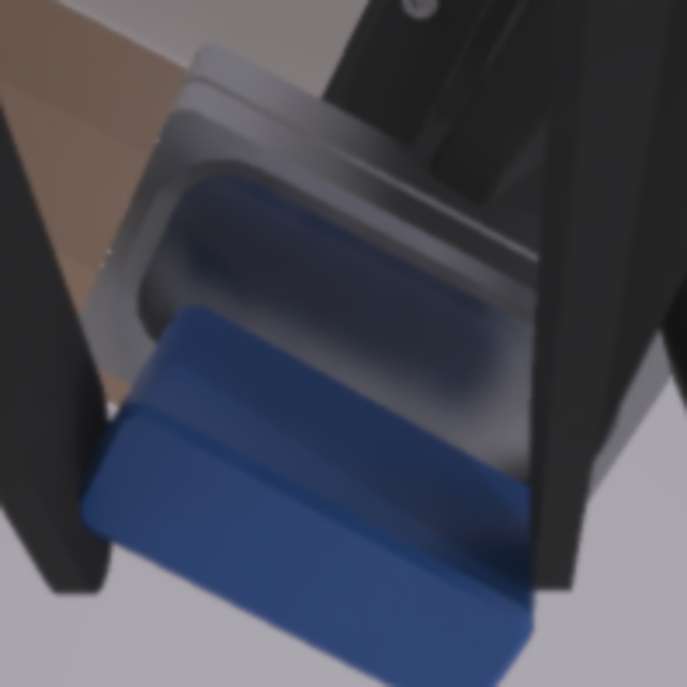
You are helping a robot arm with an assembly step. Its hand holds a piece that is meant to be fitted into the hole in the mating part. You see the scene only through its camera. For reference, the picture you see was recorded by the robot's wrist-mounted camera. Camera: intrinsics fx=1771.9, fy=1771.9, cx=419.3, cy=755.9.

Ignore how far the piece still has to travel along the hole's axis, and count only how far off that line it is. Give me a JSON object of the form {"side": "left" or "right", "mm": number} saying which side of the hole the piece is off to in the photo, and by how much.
{"side": "left", "mm": 2}
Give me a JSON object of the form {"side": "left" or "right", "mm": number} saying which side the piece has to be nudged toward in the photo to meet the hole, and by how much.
{"side": "right", "mm": 2}
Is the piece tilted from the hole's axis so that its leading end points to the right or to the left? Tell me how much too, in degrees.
Right, 4.6 deg
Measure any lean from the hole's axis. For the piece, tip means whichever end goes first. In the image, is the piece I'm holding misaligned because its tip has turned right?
Yes
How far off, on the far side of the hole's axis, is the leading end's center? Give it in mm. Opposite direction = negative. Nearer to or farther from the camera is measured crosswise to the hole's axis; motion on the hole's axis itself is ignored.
+6
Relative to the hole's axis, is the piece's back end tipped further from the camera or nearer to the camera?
Nearer
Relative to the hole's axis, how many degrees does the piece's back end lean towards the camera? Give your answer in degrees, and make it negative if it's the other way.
+2.5
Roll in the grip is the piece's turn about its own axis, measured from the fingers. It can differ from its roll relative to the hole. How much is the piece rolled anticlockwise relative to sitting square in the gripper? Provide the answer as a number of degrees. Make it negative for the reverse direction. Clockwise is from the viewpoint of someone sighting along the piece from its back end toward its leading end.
-30.0
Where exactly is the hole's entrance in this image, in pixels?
(371, 360)
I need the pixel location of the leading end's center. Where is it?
(341, 451)
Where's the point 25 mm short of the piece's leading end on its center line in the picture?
(303, 572)
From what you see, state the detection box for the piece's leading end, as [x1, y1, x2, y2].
[141, 304, 539, 587]
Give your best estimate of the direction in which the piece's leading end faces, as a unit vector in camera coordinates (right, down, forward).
[0.09, -0.54, 0.84]
